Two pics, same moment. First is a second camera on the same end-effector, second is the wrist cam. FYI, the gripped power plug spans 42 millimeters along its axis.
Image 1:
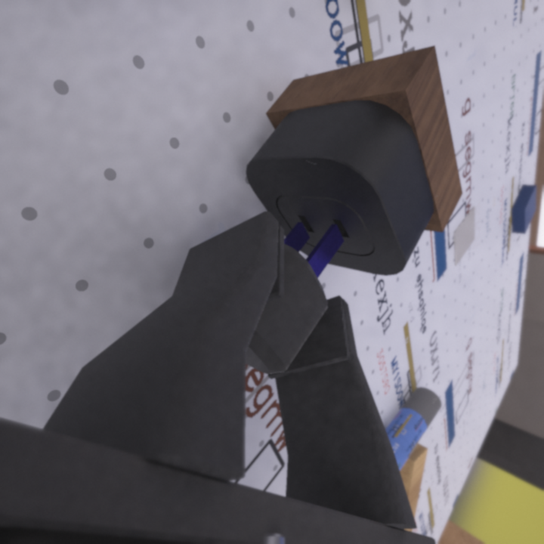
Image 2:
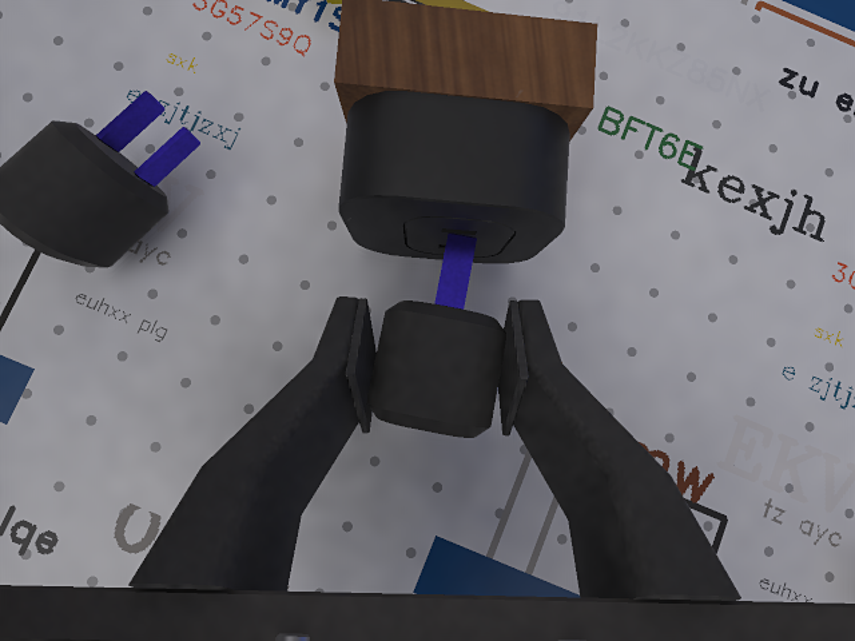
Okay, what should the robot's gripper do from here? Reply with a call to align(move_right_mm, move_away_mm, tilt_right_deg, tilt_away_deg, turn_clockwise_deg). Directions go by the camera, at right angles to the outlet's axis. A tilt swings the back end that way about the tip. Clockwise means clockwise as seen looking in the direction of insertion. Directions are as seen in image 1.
align(-0.2, -1.5, 4, 6, 3)
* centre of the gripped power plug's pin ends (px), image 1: (321, 230)
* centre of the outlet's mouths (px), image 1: (323, 226)
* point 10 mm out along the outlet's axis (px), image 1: (305, 252)
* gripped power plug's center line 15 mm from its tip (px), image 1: (293, 267)
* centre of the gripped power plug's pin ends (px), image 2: (460, 244)
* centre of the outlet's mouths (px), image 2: (456, 240)
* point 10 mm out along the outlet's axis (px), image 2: (453, 282)
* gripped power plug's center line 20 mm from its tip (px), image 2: (444, 328)
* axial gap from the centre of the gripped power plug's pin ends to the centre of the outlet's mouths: 1 mm
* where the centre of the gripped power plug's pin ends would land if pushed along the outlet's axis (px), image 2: (461, 241)
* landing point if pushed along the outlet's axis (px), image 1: (322, 228)

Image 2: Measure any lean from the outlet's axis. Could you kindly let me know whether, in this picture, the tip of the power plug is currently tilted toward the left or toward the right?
The tip is tilted toward the right.

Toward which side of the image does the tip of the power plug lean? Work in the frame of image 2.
Right
